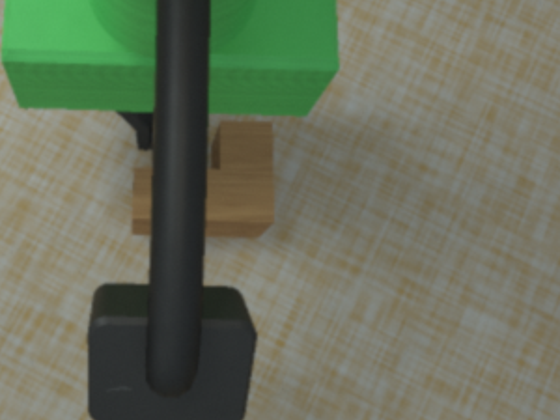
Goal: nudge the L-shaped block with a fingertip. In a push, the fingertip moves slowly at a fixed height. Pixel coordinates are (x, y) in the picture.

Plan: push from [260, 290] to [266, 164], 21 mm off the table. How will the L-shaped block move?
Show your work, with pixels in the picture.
In the picture, it goes mostly up.
The center of mass is at [210, 191]. Projected to the push's height, it's at [212, 187].
The push's line passes right of the center of mass.
Pushing up, right of the center of mass, turns it counterclockwise.
Answer: It slides, and turns counterclockwise by about 45° (seen from above).
